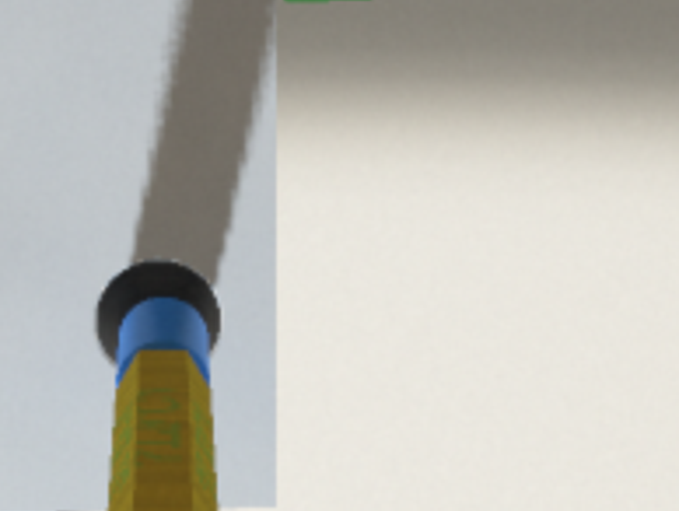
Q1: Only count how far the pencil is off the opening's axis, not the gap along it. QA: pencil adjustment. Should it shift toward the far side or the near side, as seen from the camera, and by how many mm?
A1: Far side, 0.6 mm
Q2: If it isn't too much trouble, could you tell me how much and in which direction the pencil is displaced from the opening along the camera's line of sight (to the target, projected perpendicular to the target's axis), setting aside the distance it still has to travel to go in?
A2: 0.6 mm toward the camera
